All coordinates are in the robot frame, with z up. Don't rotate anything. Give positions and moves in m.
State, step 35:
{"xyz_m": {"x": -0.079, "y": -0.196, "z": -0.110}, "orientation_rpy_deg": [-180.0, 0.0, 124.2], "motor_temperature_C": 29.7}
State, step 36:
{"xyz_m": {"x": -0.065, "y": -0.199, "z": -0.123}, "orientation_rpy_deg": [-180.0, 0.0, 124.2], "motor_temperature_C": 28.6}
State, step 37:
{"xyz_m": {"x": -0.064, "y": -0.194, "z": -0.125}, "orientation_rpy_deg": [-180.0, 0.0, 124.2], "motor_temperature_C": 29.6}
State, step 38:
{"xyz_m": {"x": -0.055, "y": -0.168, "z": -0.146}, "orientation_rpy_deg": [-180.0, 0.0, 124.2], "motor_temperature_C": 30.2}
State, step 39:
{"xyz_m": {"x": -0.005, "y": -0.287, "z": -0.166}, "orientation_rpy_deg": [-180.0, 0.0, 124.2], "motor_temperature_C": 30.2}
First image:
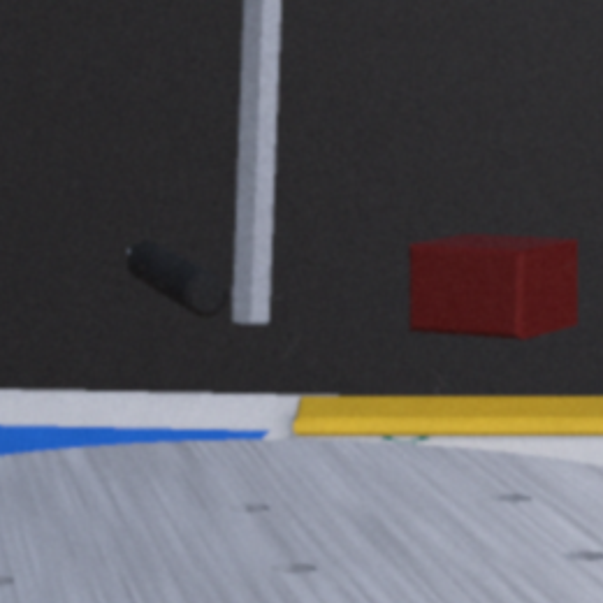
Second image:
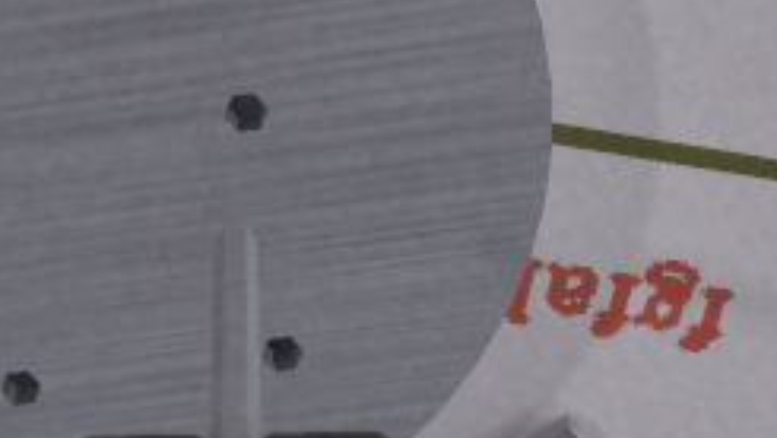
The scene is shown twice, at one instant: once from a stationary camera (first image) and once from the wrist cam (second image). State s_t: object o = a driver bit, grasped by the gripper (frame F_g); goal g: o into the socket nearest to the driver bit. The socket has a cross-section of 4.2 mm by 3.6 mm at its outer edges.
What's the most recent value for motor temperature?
30.2 C
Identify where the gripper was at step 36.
{"x": -0.065, "y": -0.199, "z": -0.123}
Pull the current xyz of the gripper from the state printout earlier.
{"x": -0.005, "y": -0.287, "z": -0.166}
